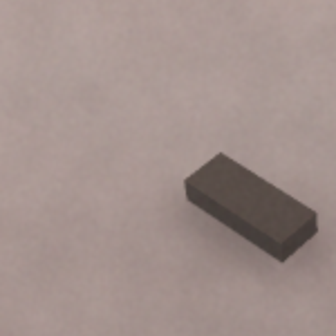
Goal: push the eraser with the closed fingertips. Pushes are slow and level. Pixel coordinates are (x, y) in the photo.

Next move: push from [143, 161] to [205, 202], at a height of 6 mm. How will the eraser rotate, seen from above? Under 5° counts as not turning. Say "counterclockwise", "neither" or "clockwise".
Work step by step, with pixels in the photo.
In the photo, it goes mostly right.
The center of mass is at [250, 206].
The push's line passes below the center of mass.
Pushing right, below the center of mass, turns it counterclockwise.
Answer: counterclockwise
